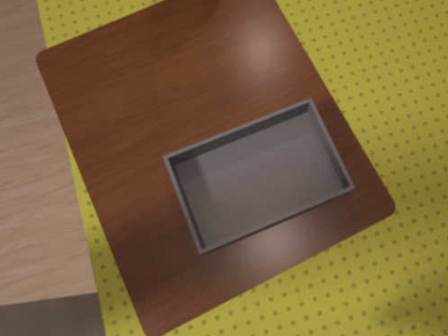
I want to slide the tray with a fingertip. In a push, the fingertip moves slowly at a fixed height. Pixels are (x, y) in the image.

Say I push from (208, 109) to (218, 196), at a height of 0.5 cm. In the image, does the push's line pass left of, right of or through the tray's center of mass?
Left of it

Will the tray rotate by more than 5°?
Yes.
